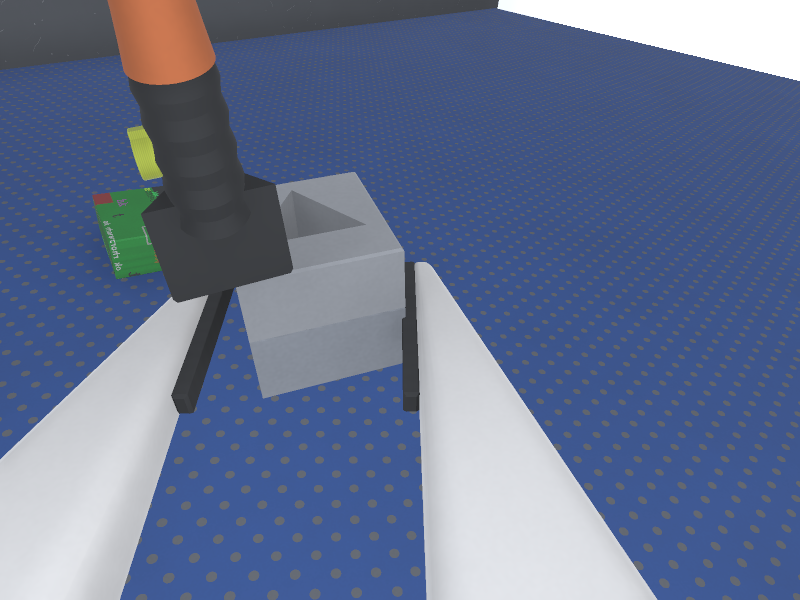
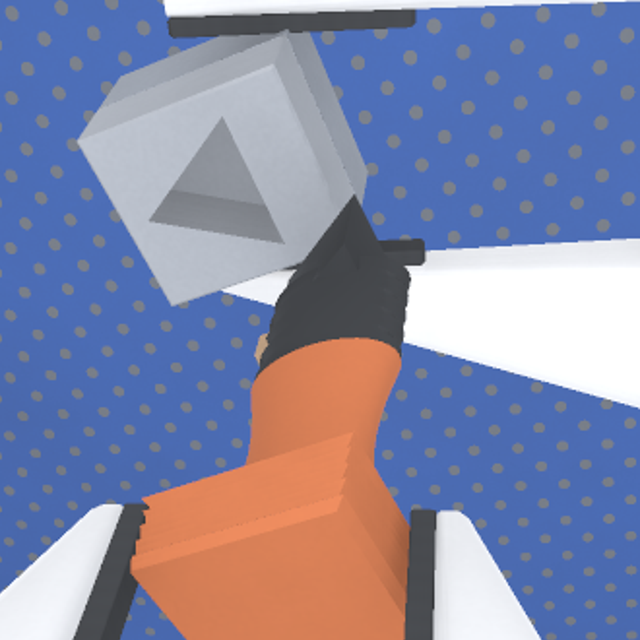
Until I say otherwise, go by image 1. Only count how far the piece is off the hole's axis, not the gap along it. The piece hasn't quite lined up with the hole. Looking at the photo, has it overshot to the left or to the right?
It has overshot to the left.
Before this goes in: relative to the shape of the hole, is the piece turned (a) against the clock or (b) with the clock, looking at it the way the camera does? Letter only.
a
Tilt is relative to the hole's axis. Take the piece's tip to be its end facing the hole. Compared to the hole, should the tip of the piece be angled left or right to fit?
Left.
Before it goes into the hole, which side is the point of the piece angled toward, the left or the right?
It's angled toward the right.
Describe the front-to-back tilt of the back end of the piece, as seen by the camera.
Leaning away from the camera
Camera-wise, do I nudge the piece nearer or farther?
farther
